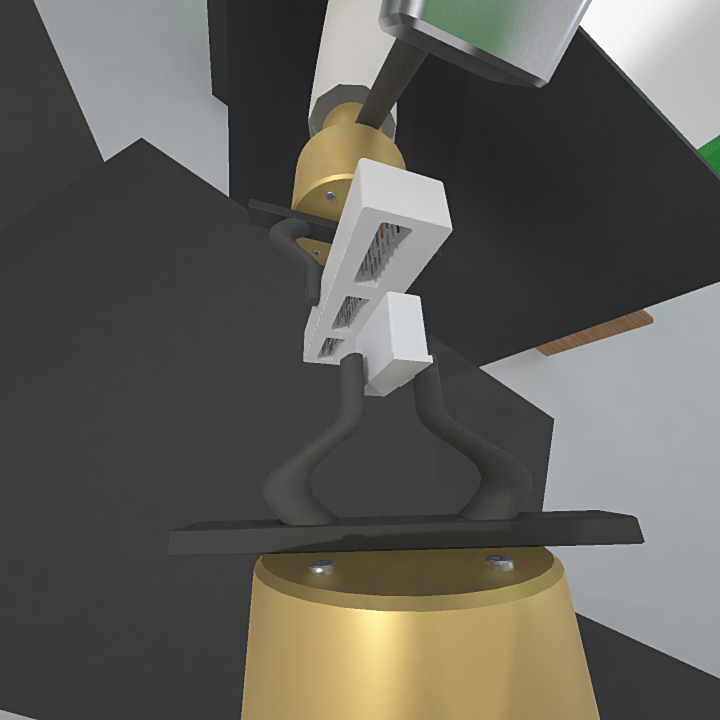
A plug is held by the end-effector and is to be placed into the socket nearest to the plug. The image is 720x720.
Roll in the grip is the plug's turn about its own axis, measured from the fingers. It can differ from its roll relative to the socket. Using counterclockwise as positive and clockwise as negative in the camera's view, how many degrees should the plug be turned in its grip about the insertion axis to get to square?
+19.8°
